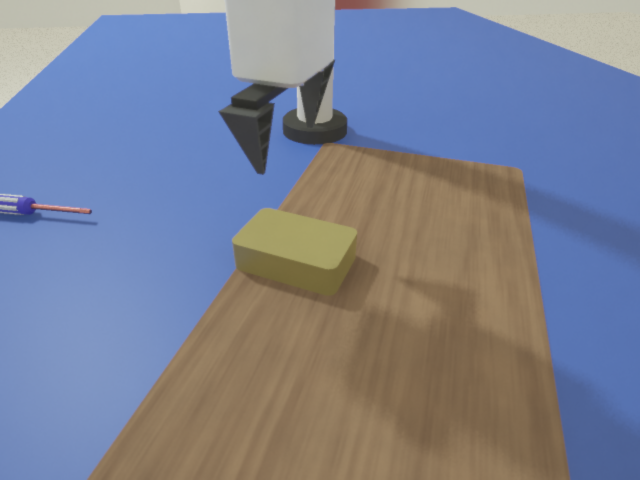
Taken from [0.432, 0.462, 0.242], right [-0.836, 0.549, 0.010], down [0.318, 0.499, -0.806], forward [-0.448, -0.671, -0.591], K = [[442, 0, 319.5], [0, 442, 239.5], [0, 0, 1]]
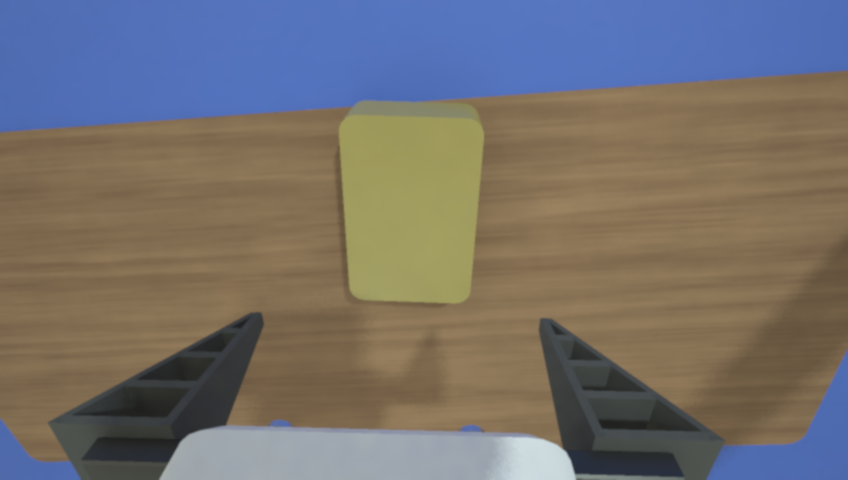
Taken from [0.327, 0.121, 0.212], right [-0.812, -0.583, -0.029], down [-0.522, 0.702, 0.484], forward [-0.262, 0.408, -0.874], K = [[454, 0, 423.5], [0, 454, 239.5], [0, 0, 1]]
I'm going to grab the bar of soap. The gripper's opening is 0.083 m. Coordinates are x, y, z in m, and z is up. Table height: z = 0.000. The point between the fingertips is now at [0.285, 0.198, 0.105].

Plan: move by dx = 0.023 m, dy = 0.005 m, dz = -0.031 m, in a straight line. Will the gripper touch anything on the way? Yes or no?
No

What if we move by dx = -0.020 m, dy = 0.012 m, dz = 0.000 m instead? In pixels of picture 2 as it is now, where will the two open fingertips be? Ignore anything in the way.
[302, 370] and [560, 376]

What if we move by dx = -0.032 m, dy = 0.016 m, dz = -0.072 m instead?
[361, 274] and [537, 277]

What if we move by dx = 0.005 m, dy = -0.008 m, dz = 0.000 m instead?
[260, 293] and [546, 298]

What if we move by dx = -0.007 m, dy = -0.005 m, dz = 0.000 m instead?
[292, 318] and [569, 324]

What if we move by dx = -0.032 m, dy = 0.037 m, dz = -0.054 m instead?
[331, 327] and [513, 331]

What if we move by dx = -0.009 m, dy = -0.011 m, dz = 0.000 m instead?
[305, 310] and [586, 315]

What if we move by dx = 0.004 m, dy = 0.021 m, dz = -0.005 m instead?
[229, 343] and [483, 348]
